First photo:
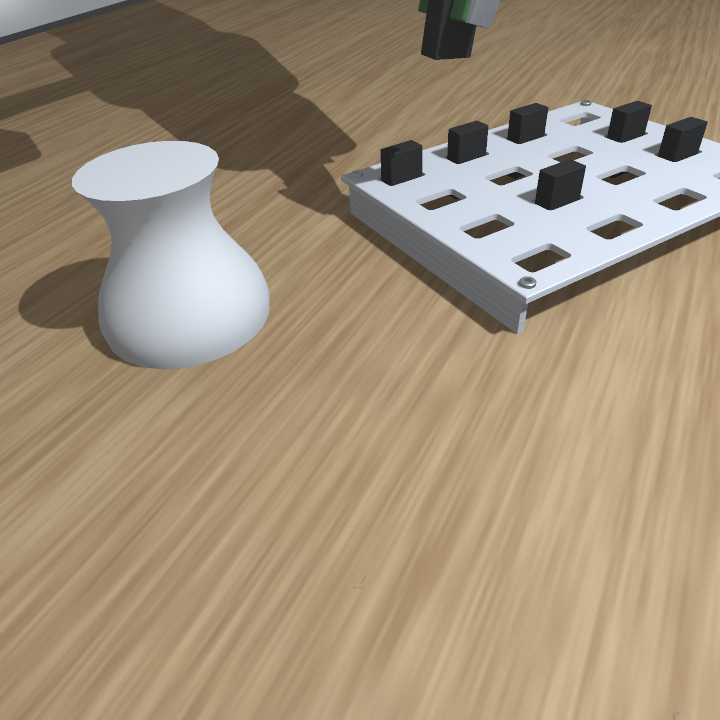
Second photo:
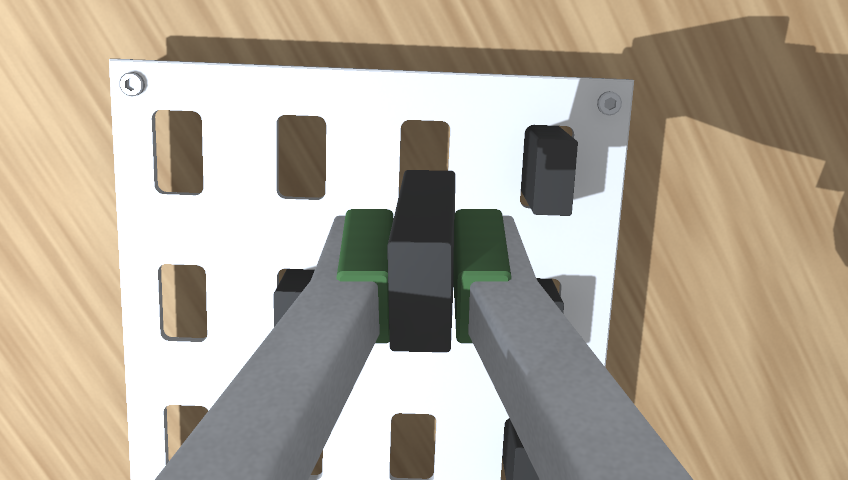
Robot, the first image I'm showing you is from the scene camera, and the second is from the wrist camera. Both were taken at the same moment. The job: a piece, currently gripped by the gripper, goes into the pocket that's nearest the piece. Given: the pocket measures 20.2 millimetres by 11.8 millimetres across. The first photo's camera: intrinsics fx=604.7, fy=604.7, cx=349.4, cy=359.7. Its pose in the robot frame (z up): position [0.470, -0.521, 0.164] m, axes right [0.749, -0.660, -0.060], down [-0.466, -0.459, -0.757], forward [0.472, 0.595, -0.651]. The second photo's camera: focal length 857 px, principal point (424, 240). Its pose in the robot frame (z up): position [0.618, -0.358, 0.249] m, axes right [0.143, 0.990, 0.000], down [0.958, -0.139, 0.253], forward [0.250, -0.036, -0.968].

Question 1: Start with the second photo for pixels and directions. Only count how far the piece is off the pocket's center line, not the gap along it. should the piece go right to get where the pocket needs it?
no

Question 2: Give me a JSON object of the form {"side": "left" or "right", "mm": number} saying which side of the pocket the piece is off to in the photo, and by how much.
{"side": "right", "mm": 1}

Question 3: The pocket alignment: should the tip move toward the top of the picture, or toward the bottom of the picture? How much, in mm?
0 mm

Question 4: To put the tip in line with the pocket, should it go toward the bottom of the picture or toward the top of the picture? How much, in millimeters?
0 mm

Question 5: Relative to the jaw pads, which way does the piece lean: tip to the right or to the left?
right

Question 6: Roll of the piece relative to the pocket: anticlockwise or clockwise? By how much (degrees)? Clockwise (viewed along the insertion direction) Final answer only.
anticlockwise, 2.3°

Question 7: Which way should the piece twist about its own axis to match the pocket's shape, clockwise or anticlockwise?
clockwise

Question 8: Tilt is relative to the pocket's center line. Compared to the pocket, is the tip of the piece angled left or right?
Right.

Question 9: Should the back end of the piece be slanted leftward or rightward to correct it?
It should be slanted rightward.

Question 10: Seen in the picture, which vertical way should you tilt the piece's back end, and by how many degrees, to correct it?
Up, 7.9°

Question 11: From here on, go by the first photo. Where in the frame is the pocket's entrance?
(441, 199)

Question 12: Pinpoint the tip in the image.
(445, 55)

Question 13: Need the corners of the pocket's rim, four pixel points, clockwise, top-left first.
(413, 200), (451, 187), (468, 197), (430, 211)

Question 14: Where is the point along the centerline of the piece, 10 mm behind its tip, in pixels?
(450, 25)

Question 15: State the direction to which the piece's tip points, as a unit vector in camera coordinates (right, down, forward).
[-0.08, 0.78, 0.62]

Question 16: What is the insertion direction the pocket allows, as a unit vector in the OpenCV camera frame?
[0.06, 0.76, 0.65]

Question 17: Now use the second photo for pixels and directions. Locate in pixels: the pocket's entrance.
(424, 162)

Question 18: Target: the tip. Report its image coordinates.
(429, 217)

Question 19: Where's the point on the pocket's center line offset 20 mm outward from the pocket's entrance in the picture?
(424, 178)

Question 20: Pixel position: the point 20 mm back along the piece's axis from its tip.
(424, 263)

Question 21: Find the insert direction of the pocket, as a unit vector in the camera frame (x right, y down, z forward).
[0.00, -0.25, 0.97]

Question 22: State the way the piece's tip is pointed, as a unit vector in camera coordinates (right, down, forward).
[0.05, -0.38, 0.92]

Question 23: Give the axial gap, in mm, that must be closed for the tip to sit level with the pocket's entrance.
56 mm

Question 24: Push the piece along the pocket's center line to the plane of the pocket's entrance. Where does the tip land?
(428, 163)

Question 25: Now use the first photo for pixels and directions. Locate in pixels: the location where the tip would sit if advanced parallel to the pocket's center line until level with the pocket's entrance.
(440, 198)

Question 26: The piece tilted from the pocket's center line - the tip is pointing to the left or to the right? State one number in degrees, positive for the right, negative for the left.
-7.8

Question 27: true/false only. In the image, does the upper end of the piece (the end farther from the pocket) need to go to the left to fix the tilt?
true
